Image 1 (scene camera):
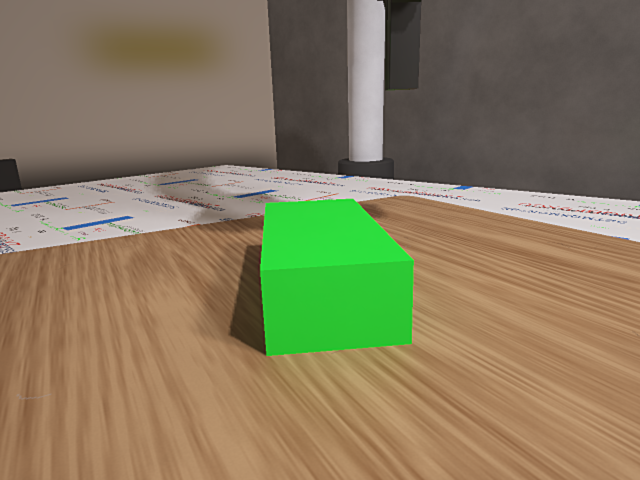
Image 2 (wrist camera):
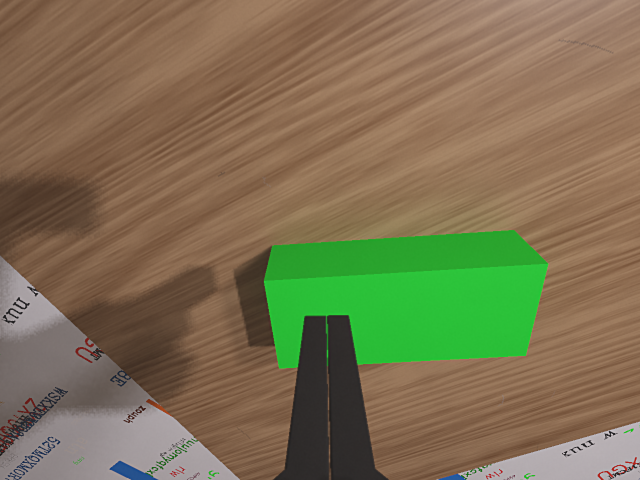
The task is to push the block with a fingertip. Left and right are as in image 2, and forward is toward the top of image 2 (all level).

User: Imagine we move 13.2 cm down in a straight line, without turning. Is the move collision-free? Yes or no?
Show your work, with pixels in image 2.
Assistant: Path of the gripper's tip: [327, 337] to [324, 186]
Height above the table: 10.4 cm to -2.7 cm
After 10.5 cm, a finger hits the table at [324, 189].
Answer: No
